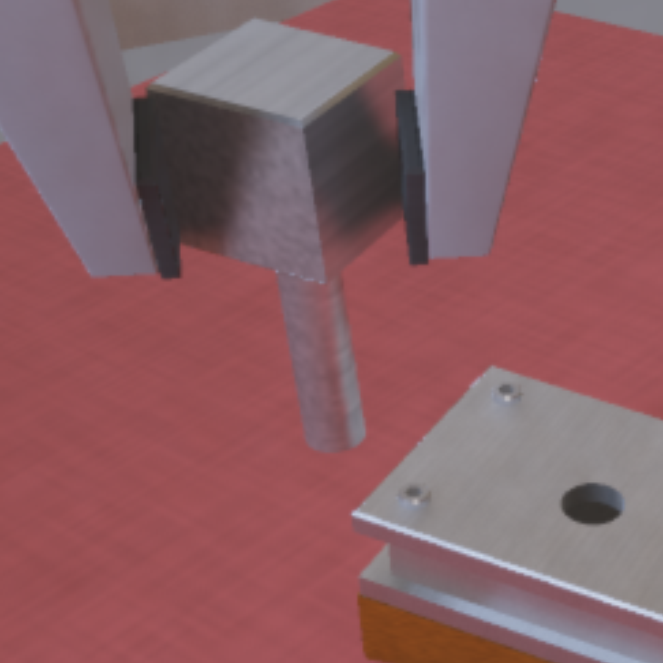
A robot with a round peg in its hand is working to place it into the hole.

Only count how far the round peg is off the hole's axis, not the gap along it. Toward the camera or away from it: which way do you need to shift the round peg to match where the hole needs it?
Away

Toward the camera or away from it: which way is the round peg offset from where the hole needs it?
Toward

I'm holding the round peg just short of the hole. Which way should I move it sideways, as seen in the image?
Right.

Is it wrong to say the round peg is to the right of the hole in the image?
Yes

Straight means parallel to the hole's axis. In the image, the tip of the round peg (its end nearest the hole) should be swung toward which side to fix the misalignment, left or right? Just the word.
left

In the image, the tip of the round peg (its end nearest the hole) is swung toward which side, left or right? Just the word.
right
